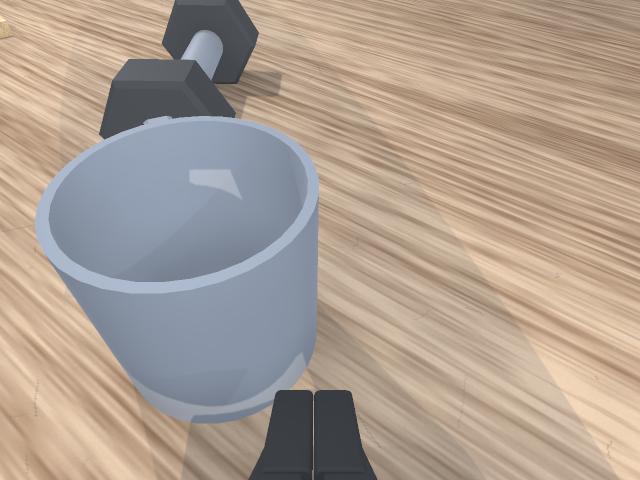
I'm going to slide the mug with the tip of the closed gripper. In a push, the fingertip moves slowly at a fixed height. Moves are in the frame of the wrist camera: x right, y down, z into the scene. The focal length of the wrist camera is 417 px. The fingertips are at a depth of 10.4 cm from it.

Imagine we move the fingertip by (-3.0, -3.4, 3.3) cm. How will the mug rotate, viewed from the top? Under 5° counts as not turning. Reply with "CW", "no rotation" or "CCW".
no rotation

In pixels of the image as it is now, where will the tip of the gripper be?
(224, 274)
